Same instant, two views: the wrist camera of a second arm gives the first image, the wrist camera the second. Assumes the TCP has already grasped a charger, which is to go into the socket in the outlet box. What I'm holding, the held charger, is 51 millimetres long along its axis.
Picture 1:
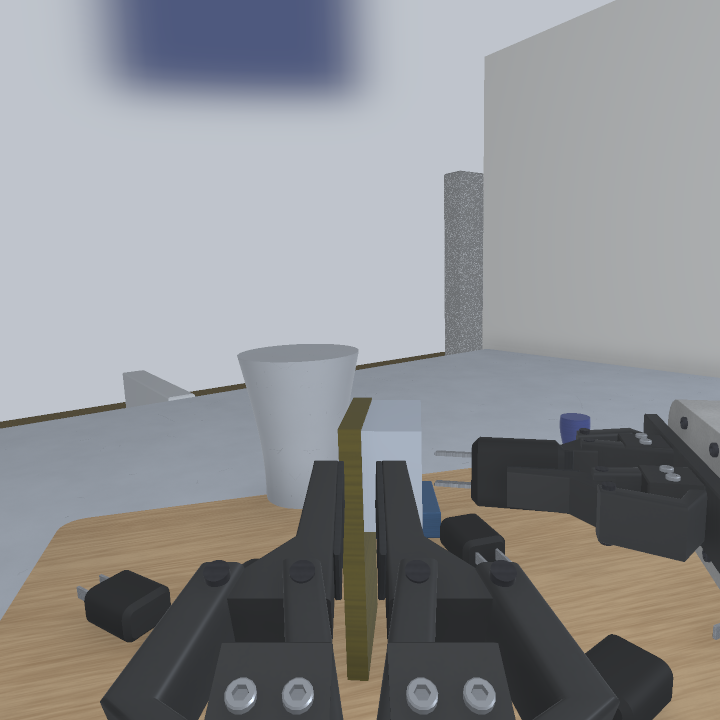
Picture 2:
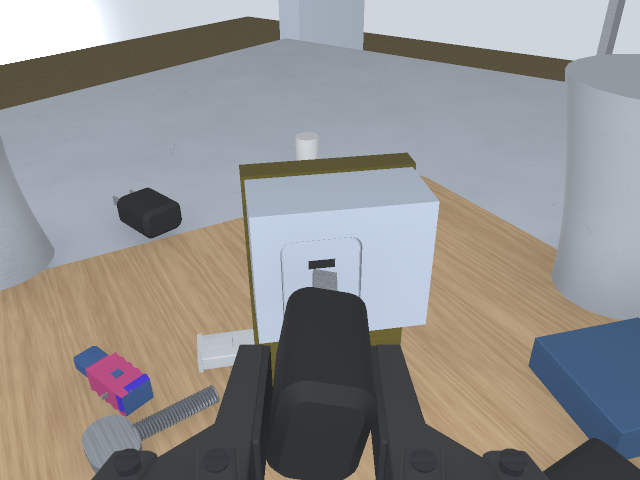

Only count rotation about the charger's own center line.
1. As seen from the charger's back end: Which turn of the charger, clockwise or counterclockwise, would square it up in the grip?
counterclockwise
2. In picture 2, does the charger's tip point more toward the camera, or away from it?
away
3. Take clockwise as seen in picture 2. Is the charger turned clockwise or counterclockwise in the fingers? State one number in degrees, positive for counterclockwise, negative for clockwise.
-11
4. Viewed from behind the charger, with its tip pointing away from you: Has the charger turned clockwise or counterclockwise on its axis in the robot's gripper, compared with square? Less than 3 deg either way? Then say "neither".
clockwise
